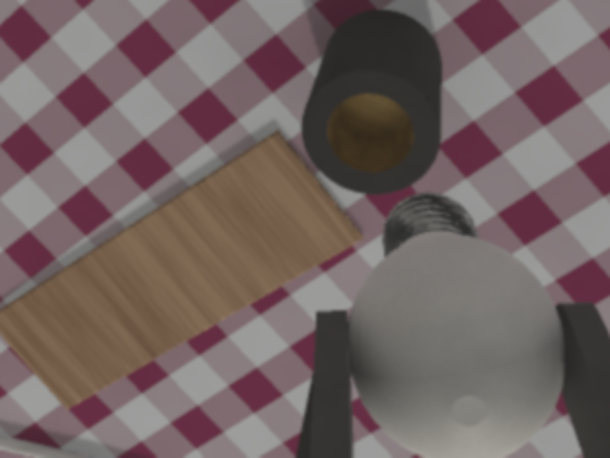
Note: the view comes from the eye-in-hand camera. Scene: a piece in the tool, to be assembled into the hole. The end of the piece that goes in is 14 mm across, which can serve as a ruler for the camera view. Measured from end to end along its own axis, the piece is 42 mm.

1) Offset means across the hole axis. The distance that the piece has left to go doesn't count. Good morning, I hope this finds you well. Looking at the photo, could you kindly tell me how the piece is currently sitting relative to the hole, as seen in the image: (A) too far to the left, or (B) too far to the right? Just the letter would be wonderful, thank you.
B
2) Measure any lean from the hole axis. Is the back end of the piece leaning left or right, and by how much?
Right, 6°
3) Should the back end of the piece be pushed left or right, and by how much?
Left, 6°
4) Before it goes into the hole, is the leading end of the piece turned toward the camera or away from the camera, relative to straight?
away
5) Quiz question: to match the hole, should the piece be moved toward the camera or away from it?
Toward it
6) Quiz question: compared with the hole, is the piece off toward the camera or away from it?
Away from it
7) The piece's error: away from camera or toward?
Away from the camera.
